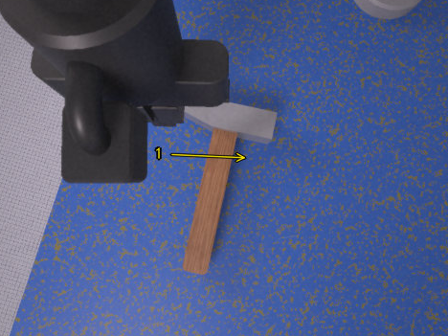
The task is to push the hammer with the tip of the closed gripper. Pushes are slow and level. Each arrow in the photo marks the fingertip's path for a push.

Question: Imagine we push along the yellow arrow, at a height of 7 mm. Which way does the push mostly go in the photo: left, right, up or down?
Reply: right

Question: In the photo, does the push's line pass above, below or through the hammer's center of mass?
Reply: Below it

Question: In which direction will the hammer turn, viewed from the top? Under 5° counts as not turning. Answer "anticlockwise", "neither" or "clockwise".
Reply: anticlockwise
